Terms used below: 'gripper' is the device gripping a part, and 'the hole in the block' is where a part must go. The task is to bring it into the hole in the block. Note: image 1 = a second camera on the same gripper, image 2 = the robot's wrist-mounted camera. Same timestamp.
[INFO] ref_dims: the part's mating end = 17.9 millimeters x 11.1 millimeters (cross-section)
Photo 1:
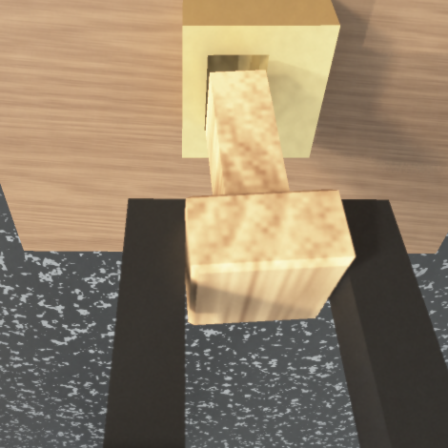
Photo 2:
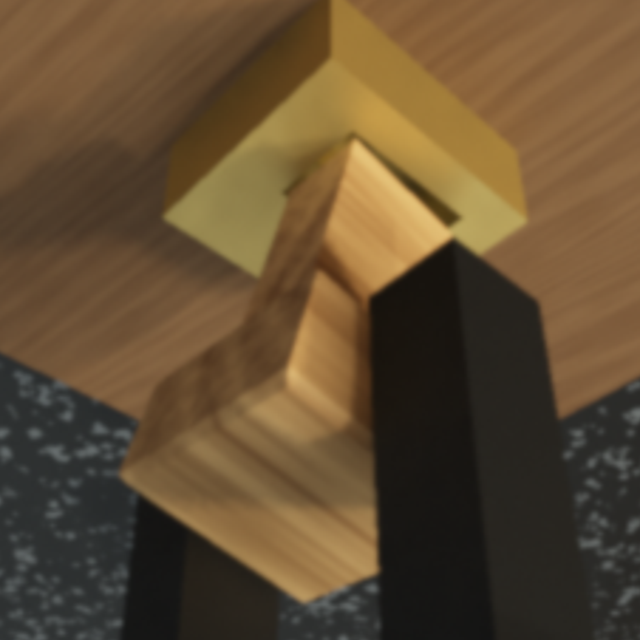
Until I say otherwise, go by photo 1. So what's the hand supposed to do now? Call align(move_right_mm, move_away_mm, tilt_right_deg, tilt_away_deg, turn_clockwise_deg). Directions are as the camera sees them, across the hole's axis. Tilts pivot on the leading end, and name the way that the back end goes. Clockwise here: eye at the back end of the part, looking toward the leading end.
align(0.4, -0.2, -2, -12, 0)
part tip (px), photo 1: [233, 102]
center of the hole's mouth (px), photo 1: [234, 95]
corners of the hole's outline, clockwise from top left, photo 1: [207, 55], [269, 54], [258, 130], [204, 130]
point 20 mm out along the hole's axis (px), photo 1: [240, 156]
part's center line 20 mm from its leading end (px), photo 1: [245, 179]
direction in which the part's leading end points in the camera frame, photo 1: [-0.06, -0.87, 0.49]
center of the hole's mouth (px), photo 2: [373, 205]
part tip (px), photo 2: [374, 216]
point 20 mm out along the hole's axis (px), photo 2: [378, 328]
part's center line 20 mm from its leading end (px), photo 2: [344, 328]
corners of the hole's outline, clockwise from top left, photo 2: [280, 192], [352, 130], [463, 217], [391, 270]
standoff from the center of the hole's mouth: 2 mm
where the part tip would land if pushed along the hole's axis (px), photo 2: [374, 202]
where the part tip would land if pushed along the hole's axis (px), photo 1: [233, 96]
